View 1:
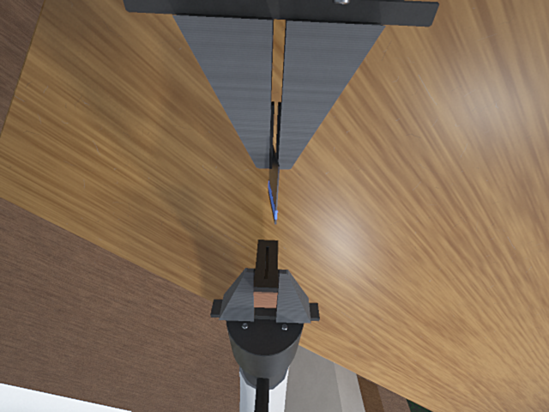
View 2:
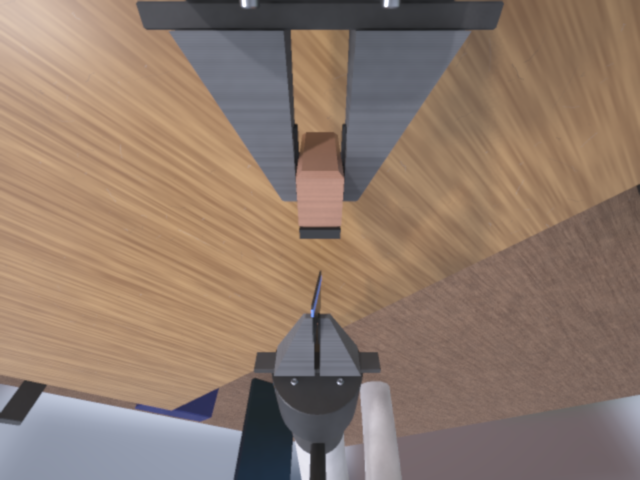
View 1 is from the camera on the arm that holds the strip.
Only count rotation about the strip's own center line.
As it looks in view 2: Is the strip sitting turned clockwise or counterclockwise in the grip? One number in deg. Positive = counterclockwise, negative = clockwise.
-10
